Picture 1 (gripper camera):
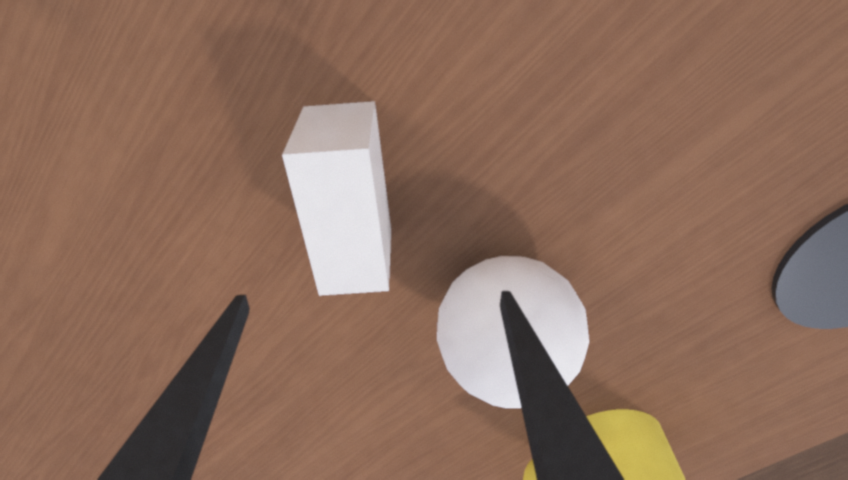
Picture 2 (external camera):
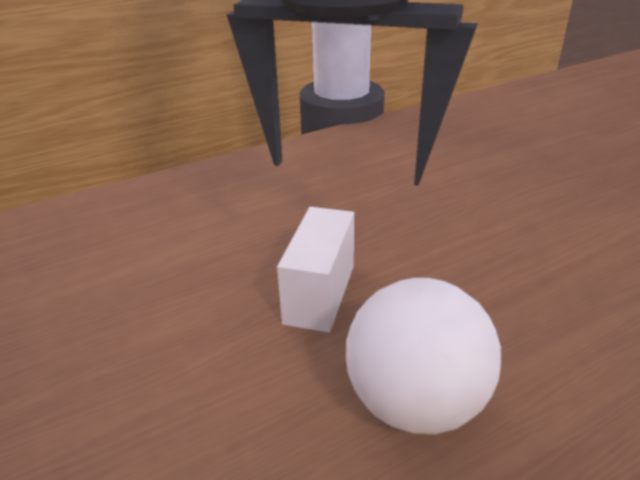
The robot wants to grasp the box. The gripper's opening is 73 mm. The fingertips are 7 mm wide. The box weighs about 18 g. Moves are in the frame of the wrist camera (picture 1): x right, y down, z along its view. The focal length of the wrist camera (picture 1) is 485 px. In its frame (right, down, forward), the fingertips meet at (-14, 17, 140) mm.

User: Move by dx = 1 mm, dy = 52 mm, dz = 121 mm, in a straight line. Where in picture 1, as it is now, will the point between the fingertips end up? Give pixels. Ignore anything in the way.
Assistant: (398, 367)

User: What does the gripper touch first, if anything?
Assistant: The ball

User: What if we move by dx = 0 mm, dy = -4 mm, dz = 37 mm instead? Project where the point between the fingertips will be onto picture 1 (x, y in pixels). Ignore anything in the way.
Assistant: (385, 275)
